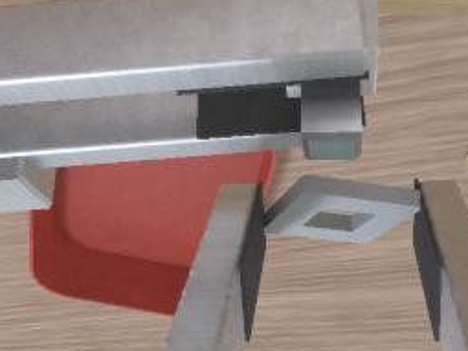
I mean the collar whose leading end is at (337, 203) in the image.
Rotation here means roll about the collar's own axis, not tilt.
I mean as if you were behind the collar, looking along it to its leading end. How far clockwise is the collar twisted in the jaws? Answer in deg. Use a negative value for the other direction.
25
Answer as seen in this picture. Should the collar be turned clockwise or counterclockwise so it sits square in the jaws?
Counterclockwise
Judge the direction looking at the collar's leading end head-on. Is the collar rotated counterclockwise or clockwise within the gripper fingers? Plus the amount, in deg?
25 degrees counterclockwise
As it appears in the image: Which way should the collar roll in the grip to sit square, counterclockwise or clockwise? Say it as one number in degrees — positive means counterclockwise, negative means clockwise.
25
